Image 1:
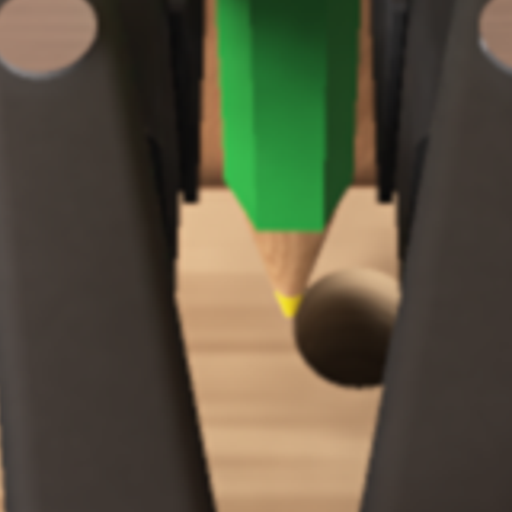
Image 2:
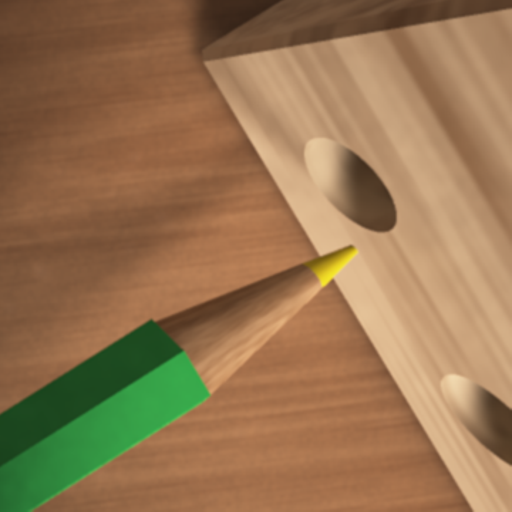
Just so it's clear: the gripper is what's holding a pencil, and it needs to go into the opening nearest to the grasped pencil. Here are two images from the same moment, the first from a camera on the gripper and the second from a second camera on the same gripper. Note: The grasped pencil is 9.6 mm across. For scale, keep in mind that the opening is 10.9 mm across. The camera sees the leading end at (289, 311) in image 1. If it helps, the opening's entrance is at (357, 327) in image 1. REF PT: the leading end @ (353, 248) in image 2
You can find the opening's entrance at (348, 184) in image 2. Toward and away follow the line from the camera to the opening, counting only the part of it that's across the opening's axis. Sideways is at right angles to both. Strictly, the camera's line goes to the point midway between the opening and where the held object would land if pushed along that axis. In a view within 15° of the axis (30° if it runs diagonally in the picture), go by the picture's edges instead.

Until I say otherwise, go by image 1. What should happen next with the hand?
Shift the pencil 5.6 mm right. Then slide it straight in.
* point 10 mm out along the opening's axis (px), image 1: (360, 268)
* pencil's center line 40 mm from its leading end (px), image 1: (288, 31)
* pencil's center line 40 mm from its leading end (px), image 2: (8, 466)
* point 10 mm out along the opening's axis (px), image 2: (262, 238)
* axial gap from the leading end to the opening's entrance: 2.8 mm
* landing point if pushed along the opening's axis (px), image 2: (377, 233)
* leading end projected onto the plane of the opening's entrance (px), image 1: (290, 327)
